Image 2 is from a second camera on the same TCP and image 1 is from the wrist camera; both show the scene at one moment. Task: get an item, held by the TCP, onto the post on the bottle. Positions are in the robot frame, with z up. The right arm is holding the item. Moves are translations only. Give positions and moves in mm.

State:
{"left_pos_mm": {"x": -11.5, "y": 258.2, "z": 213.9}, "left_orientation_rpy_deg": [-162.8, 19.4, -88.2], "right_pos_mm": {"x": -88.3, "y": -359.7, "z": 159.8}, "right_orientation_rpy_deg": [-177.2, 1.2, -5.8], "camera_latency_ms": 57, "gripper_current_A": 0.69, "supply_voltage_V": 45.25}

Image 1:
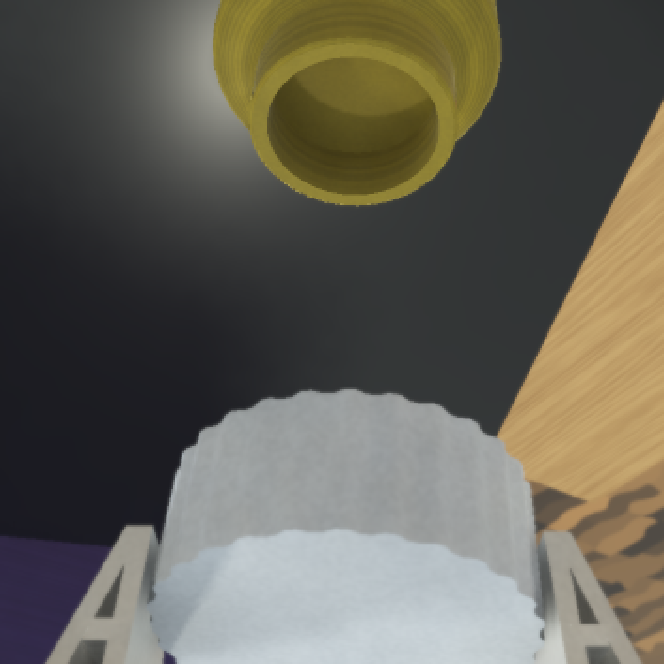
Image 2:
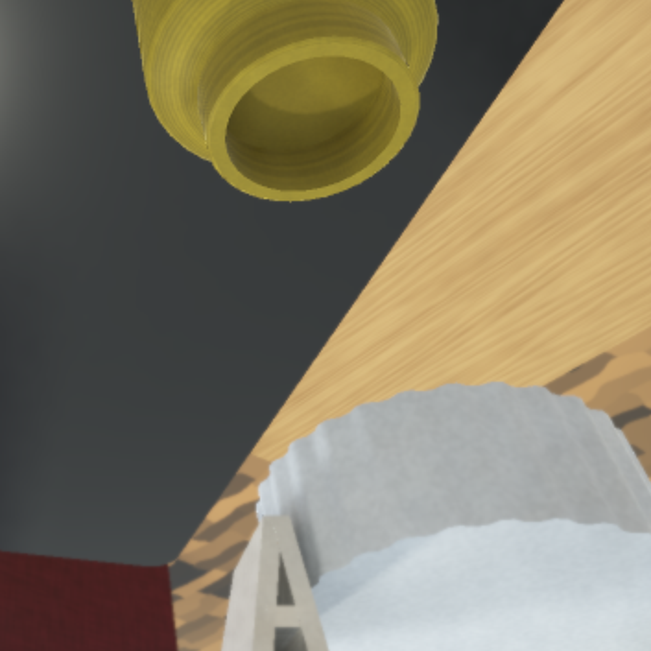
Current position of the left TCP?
{"x": -11.5, "y": 258.2, "z": 213.9}

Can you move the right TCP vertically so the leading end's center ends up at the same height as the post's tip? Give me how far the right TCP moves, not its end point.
{"x": 0.0, "y": 0.0, "z": -66.2}

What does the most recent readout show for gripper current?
0.69 A

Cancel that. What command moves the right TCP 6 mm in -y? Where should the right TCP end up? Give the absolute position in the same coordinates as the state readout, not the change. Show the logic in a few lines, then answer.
Now at {"x": -88.3, "y": -359.7, "z": 159.8}
Move by {"x": 0.0, "y": -6.0, "z": 0.0}
x: -88.3 + 0.0 = -88.3
y: -359.7 - 6.0 = -365.7
z: 159.8 + 0.0 = 159.8
Answer: {"x": -88.3, "y": -365.7, "z": 159.8}
